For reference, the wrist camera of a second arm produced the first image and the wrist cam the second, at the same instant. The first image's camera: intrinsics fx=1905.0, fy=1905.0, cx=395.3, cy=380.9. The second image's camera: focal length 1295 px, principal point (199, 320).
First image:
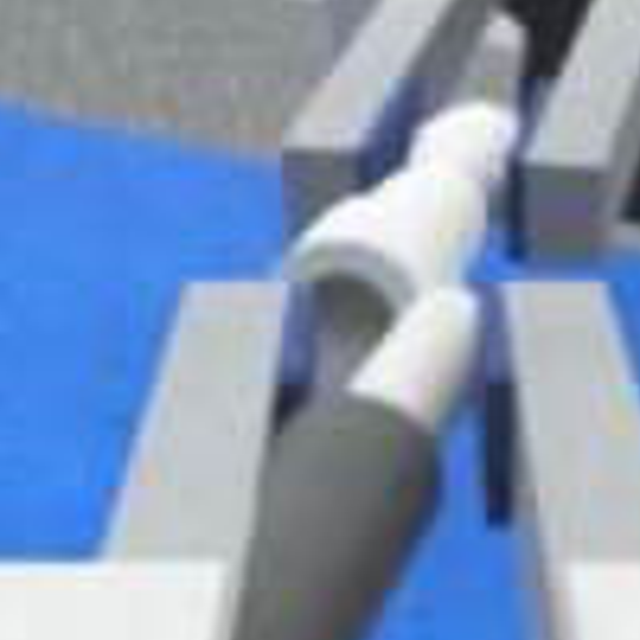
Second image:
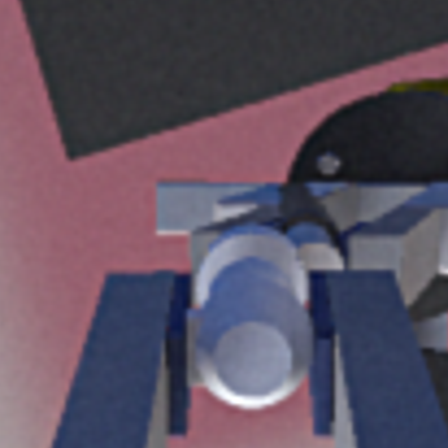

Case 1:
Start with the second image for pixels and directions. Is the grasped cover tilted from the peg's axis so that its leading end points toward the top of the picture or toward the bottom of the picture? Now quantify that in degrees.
0.0°
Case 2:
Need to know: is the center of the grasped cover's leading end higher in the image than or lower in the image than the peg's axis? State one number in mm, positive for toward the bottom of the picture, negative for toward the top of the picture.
0.7
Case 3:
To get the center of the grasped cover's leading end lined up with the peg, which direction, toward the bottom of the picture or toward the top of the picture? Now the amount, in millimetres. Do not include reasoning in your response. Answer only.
0.7 mm up
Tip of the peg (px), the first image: (451, 336)
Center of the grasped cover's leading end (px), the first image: (345, 321)
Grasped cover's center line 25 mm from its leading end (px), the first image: (411, 243)
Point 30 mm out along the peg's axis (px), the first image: (514, 242)
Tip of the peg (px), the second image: (315, 271)
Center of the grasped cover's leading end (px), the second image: (251, 275)
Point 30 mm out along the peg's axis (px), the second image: (326, 301)
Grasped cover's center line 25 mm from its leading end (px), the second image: (251, 300)
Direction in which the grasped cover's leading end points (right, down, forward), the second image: [0.04, -0.17, 0.98]
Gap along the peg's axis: 0.1 mm
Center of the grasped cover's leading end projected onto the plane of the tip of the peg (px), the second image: (251, 275)
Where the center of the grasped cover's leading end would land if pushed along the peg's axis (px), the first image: (344, 321)
